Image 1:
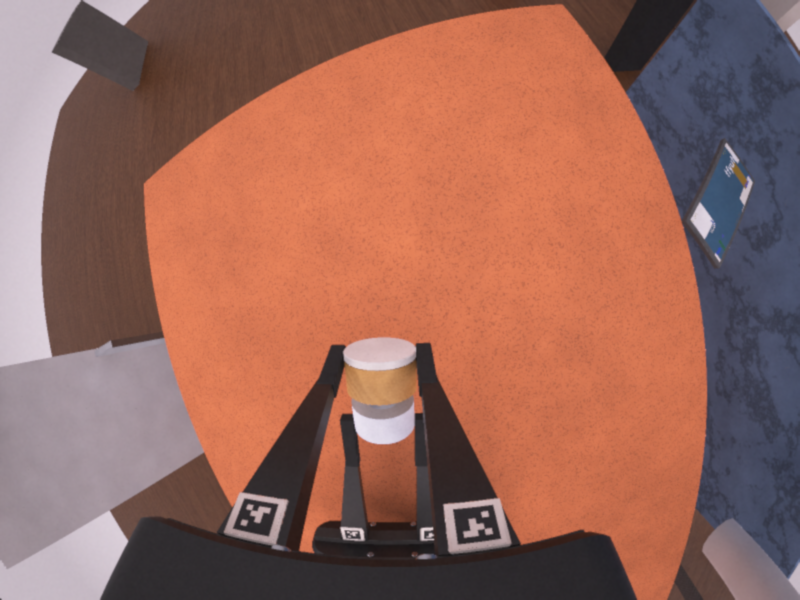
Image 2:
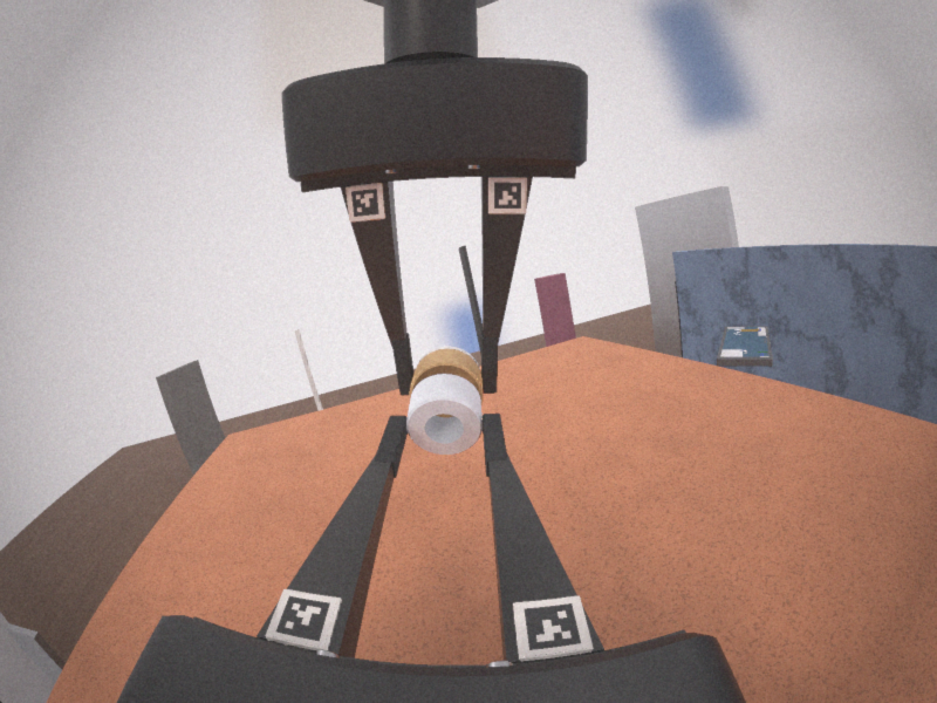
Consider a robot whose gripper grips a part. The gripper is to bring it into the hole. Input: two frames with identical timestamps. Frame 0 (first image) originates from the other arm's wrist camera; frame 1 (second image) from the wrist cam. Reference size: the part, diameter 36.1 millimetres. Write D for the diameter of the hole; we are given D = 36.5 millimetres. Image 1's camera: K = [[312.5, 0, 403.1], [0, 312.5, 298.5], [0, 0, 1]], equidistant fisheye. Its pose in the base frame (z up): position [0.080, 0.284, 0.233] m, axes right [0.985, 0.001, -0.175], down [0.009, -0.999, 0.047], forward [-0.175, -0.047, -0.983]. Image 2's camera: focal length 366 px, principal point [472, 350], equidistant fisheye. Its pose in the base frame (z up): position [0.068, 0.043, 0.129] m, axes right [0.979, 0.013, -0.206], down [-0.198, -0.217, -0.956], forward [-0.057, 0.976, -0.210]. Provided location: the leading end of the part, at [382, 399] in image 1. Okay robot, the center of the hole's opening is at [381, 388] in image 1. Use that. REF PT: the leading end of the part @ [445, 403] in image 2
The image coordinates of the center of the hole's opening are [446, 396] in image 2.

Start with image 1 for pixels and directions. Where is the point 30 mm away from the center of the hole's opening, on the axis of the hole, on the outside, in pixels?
[384, 430]
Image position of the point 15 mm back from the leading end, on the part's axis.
[384, 418]
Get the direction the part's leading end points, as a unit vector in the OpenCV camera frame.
[-0.03, -0.95, -0.32]
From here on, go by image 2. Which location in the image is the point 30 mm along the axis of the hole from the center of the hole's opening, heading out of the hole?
[443, 427]
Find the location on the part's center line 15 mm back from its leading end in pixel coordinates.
[444, 422]
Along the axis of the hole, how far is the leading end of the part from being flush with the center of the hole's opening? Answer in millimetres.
7.6 mm
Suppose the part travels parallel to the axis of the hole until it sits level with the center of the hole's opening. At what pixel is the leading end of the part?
[446, 396]
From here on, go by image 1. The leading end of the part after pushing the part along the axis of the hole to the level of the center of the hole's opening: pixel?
[381, 388]
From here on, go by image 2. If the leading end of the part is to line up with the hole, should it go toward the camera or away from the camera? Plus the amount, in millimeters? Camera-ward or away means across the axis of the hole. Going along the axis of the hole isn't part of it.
0.0 mm
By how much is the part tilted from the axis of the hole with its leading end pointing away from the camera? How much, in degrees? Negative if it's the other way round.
-6.9
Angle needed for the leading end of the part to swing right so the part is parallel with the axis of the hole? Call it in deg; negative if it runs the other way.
+1.4
